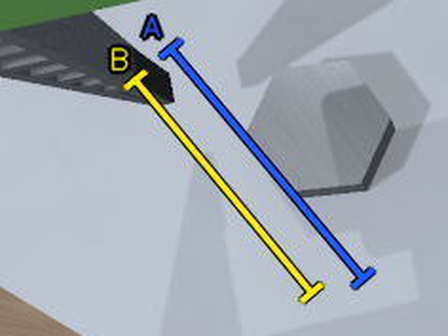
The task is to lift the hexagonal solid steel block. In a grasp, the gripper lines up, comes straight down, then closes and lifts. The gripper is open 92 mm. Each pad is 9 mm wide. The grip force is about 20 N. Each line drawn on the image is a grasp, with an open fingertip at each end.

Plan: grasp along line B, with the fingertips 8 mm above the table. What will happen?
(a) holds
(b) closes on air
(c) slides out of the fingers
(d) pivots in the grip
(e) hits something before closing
b
